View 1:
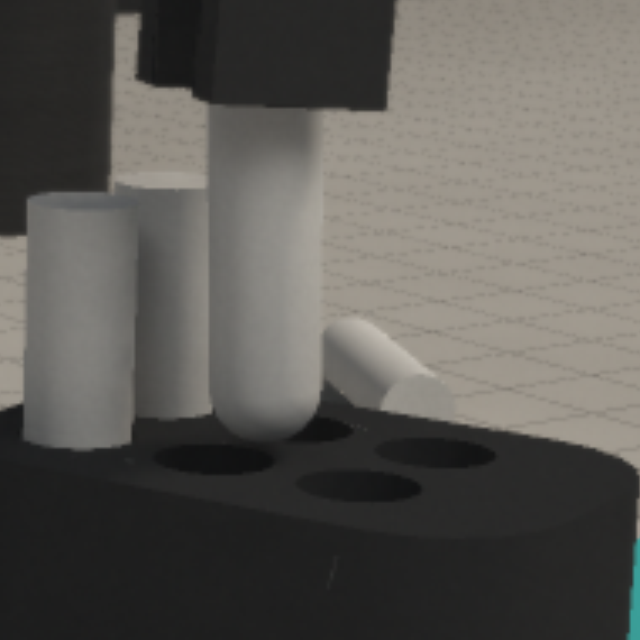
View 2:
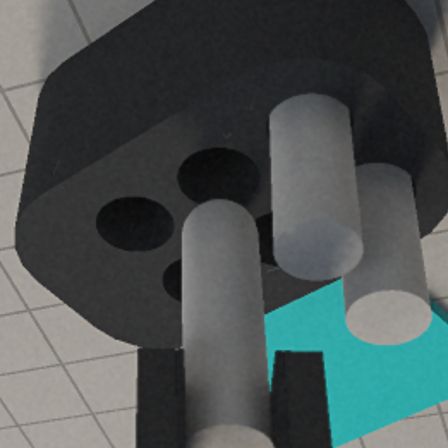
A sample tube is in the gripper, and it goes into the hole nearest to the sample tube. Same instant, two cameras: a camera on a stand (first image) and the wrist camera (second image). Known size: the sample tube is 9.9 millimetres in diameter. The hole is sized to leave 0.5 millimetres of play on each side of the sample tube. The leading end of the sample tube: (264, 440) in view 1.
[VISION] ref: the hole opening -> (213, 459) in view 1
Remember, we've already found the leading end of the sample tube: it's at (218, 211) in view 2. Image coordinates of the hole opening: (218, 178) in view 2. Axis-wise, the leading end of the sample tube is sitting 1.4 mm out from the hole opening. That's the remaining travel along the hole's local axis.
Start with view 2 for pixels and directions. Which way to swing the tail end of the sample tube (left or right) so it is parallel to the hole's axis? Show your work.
Tip at (218, 211)
30 mm back along its center line: (226, 390)
If it were straight, that would be at (216, 394)
The difference has a component of 9.7 px right
At about 8.78 px/mm, that's 9.7 / 8.78 = 1.1 mm
Its tail end leans asin(1.1 / 30) = 2° that way, so its tip points left
=> left
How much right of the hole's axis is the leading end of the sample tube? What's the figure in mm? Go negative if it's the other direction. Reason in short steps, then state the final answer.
Tip at (218, 211), hole at (218, 178)
Gap along the axis ≈ 1.4 mm
Pushed straight in, it lands at (218, 204)
Its miss has a component of 0.8 px right
Scale that way ≈ 7.63 px/mm
Offset = 0.8 / 7.63 = 0.1 mm
=> 0.1
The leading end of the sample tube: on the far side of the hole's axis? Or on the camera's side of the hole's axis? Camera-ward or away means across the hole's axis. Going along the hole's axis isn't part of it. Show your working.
View 2: tip at (218, 211), hole at (218, 178)
View 1: tip at (264, 440), hole at (213, 459)
Let g be the gap along the axis, d the offset away from view 2's camera, and s the offset to the right in view 2
s ≈ 0.1 mm
In view 2 it looks 4.4 mm out along the axis: 0.68 g + 0.73 d = 4.4
In view 1 it looks 1.8 mm out along the axis: 0.97 g + 0.09 d + 0.23 s = 1.8
Solving: g = 1.4 mm, d = 4.7 mm
=> far side
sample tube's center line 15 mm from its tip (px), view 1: (265, 272)
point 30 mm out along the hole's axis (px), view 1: (226, 118)
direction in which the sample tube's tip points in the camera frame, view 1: [0.02, 0.97, 0.23]
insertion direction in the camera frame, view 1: [-0.02, 0.97, 0.26]
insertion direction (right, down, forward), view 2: [0.10, -0.69, 0.72]
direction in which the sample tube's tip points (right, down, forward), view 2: [0.06, -0.67, 0.74]
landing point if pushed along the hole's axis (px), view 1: (264, 455)
